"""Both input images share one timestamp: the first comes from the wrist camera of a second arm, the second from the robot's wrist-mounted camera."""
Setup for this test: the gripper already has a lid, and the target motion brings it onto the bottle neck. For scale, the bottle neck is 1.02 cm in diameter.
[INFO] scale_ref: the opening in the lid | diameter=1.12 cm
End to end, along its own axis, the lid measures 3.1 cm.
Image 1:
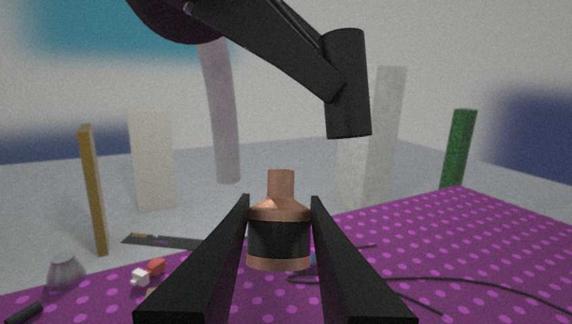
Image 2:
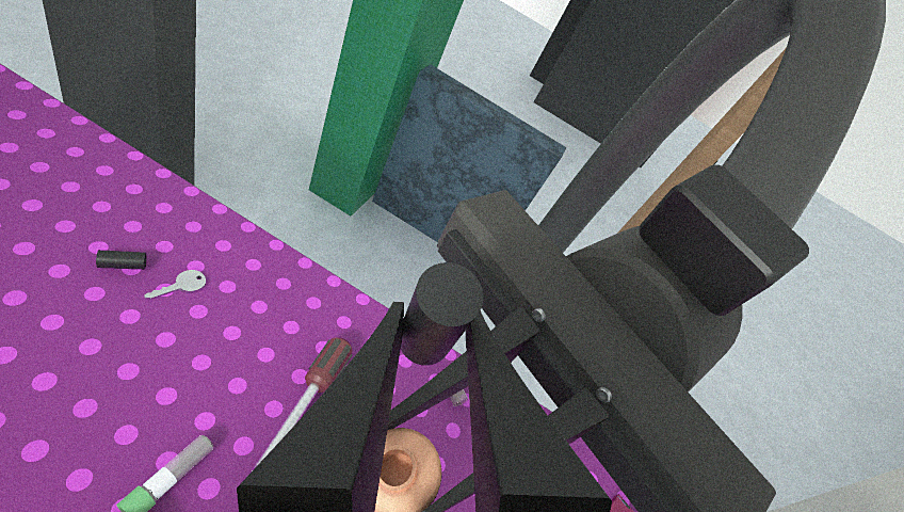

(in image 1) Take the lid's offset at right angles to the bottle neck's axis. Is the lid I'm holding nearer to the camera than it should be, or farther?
It's nearer than it should be.

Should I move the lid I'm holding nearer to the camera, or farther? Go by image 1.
I should move it farther.
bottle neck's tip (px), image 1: (281, 170)
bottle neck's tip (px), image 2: (395, 467)

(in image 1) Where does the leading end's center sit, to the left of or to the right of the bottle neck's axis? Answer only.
right
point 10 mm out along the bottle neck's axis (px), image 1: (282, 144)

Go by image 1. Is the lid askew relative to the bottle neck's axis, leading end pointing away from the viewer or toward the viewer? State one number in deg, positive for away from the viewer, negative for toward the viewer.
+8

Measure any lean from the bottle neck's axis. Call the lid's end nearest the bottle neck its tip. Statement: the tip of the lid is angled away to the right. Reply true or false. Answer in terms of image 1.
true

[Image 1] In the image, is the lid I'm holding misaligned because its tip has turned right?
Yes
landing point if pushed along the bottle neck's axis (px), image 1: (349, 165)
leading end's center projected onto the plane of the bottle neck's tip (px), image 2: (425, 349)
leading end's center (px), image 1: (349, 137)
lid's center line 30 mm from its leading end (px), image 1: (341, 40)
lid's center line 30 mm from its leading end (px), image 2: (449, 295)
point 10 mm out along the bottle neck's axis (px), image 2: (392, 463)
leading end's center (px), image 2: (424, 338)
